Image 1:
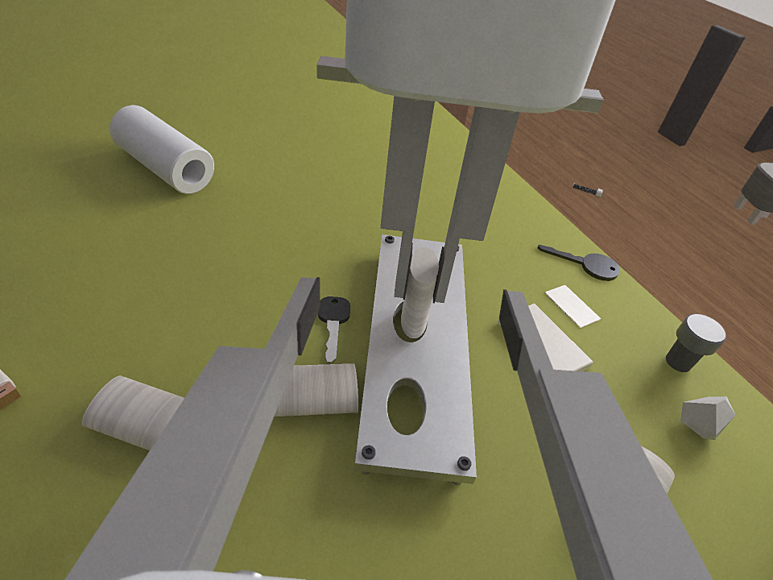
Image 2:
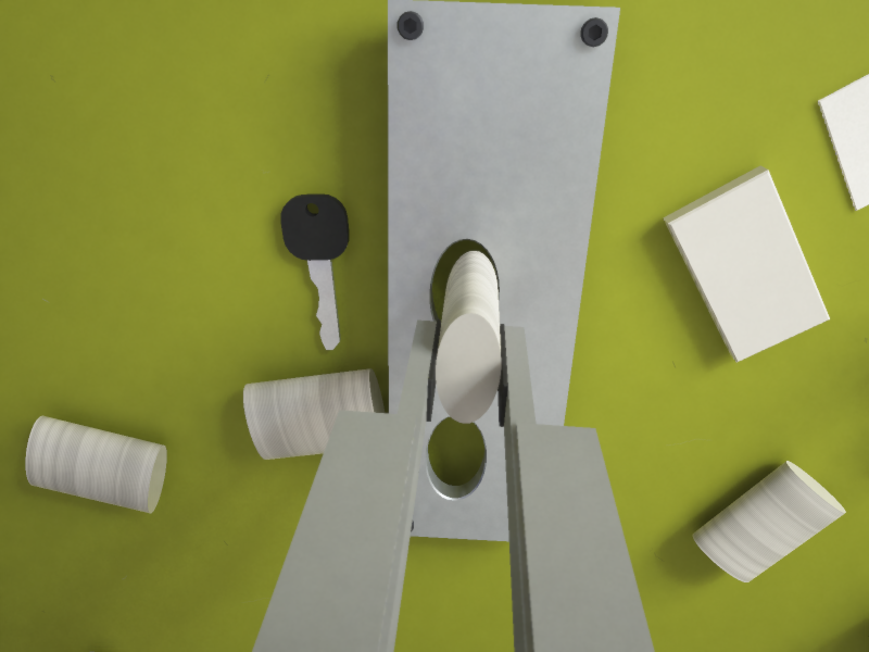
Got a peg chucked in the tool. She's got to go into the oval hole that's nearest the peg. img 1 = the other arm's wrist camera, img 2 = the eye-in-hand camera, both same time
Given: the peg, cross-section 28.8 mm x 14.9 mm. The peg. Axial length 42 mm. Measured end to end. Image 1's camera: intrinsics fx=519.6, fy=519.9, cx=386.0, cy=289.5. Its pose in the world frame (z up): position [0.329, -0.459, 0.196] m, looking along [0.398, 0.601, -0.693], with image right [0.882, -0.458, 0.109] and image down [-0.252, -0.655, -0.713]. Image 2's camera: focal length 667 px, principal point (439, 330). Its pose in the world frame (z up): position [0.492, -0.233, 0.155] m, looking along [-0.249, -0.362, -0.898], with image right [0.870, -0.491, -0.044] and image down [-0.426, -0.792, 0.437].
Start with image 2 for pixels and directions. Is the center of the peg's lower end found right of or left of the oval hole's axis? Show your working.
Leading end at (471, 299), oval hole at (464, 295)
Gap along the axis ≈ 1.2 mm
Pushed straight in, it lands at (471, 297)
Its miss has a component of 7.0 px right
Scale that way ≈ 3.5 px/mm
Offset = 7.0 / 3.5 = 2.0 mm
=> right
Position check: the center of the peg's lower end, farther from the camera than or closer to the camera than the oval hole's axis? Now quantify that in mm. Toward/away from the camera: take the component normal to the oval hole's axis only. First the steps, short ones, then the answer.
Image 2: leading end at (471, 299), oval hole at (464, 295)
Image 1: leading end at (414, 319), oval hole at (410, 319)
Let g be the gap along the axis, d the offset away from image 2's camera, and s the offset to the right in image 2
s ≈ 2.0 mm
In image 2 it looks 0.9 mm out along the axis: 0.39 g + 0.92 d - 0.01 s = 0.9
In image 1 it looks 0.6 mm out along the axis: 0.69 g - 0.72 d + 0.11 s = 0.6
Solving: g = 1.1 mm, d = 0.5 mm
=> 0.5 mm farther
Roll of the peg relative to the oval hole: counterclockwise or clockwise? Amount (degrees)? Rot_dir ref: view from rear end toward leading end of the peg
1° clockwise
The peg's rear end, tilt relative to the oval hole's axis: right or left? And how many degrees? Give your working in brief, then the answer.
Leading end at (471, 299)
30 mm back along its center line: (469, 347)
If it were straight, that would be at (471, 347)
The difference has a component of 2.2 px left
At about 4.11 px/mm, that's 2.2 / 4.11 = 0.5 mm
Its rear end leans asin(0.5 / 30) = 1° that way, so its leading end points right
=> 1° left
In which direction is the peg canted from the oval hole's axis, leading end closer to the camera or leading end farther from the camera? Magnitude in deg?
0°
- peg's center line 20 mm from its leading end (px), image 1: (418, 294)
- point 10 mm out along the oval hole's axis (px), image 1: (412, 307)
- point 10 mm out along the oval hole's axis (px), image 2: (463, 309)
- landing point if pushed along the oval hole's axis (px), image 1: (413, 320)
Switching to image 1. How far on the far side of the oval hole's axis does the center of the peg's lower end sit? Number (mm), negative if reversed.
-0.2
